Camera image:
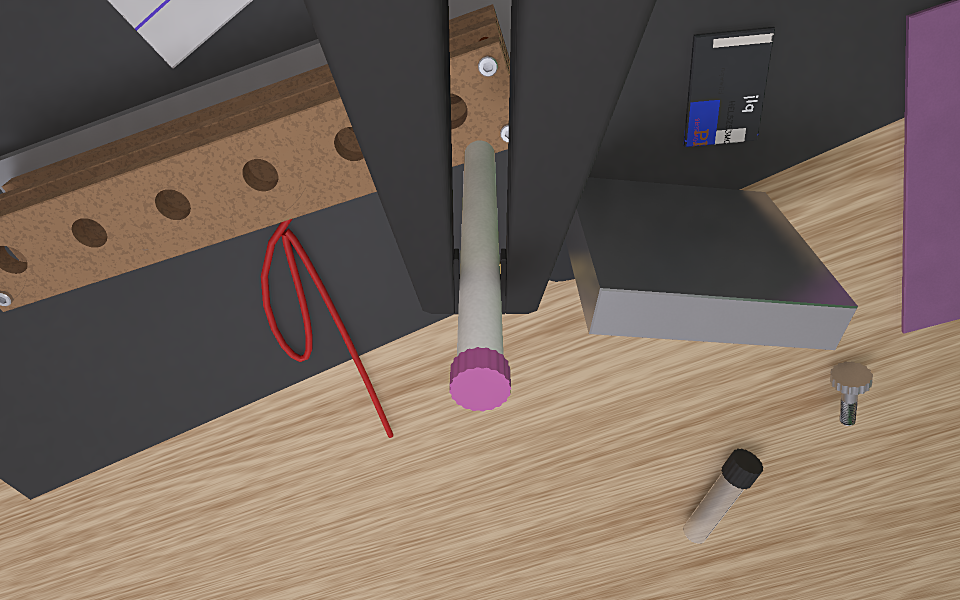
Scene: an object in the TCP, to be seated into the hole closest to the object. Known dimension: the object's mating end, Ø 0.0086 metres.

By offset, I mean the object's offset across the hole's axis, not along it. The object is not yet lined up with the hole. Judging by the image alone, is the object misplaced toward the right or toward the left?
Toward the right
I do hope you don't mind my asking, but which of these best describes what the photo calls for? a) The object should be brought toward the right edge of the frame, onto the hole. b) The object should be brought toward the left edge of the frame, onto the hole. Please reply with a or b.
b
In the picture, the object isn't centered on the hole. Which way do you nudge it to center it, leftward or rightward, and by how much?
Leftward, 9.0 mm
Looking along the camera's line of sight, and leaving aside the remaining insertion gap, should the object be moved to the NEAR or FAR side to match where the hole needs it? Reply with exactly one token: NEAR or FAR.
NEAR
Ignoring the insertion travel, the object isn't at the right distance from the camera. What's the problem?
It's too far from the camera.
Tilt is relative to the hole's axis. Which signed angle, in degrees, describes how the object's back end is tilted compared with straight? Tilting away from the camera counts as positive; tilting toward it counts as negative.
+2°
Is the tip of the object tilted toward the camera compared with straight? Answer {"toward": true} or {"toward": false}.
{"toward": true}
